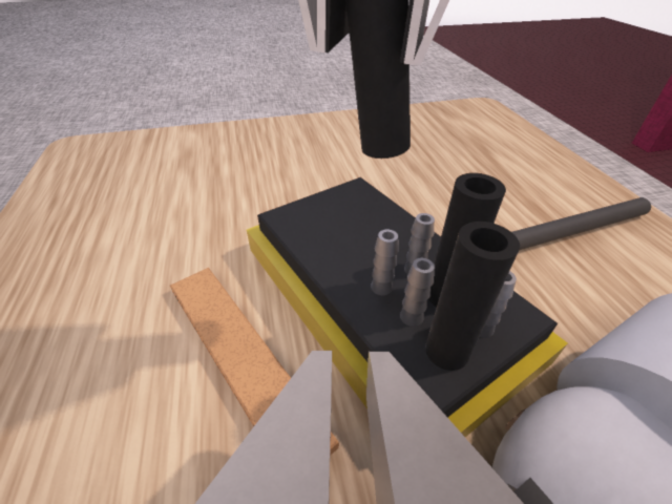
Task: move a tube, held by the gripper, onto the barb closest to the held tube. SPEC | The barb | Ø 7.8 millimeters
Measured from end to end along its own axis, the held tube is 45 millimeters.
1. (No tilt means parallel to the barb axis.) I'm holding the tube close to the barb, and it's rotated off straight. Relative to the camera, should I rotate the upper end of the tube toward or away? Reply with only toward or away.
toward

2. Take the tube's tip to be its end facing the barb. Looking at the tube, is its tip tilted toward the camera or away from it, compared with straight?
toward

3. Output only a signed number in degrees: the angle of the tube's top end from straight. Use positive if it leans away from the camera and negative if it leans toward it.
2

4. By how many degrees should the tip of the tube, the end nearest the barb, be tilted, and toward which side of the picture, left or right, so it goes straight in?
9° to the left

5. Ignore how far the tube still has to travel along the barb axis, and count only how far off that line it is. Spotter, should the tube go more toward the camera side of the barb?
Yes

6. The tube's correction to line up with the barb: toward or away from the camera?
Toward

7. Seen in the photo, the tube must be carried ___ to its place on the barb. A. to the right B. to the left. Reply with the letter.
A

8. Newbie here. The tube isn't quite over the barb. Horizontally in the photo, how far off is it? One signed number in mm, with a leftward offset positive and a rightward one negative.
+3.5 mm

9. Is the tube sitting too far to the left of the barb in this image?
Yes
